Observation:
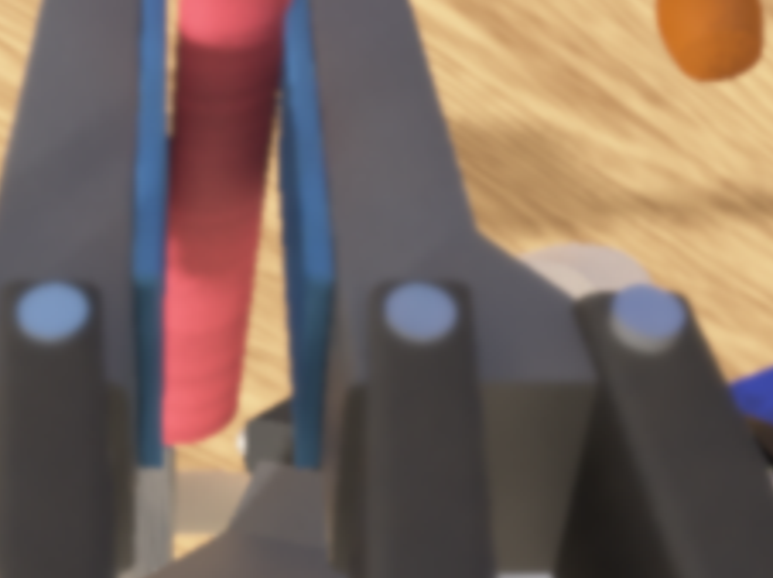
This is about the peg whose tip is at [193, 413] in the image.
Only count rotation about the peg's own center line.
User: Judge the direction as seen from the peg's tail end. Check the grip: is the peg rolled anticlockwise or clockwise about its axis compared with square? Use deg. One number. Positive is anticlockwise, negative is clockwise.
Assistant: 32
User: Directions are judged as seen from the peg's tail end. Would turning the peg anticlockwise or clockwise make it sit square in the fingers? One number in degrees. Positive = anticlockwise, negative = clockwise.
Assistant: -32
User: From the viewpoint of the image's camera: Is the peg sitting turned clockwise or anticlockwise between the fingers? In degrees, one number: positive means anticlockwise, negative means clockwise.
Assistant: 32
